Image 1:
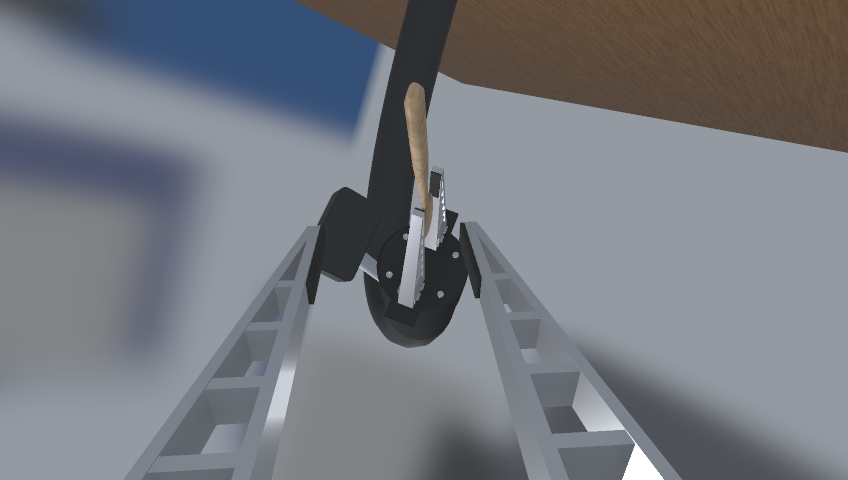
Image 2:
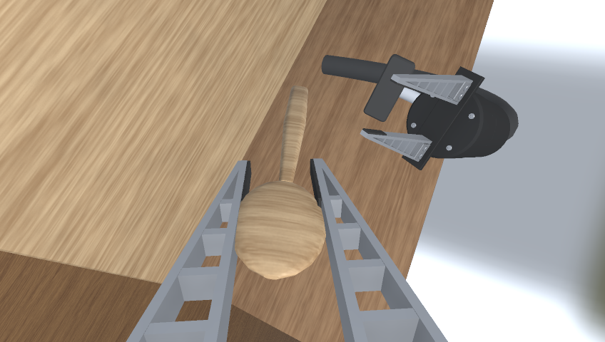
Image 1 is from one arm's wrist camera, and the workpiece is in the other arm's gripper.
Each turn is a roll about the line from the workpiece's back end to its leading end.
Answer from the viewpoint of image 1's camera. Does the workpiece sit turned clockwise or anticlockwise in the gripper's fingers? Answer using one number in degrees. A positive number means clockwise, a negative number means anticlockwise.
-8
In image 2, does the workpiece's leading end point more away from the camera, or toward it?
away
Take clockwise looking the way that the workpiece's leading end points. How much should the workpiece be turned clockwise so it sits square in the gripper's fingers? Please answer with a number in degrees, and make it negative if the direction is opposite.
-8
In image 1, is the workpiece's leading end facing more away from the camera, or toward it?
toward
